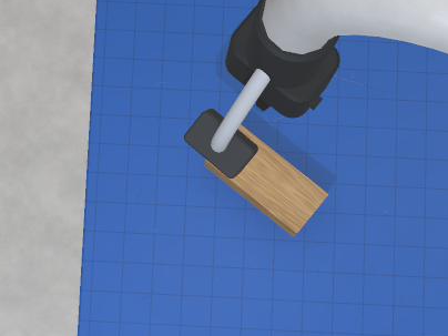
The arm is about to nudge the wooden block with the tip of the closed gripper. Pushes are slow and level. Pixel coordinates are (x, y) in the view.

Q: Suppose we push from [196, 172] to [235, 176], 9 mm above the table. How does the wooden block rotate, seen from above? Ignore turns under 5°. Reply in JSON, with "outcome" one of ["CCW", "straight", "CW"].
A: {"outcome": "CW"}
